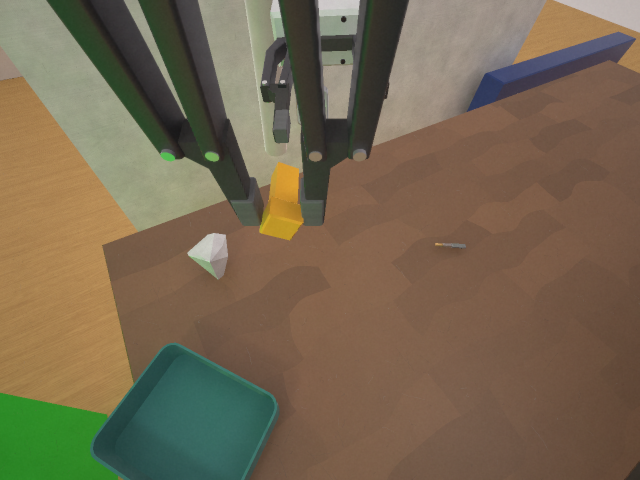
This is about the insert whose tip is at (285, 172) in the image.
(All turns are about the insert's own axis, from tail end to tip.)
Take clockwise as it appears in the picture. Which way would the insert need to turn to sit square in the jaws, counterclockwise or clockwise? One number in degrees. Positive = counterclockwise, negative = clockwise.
25
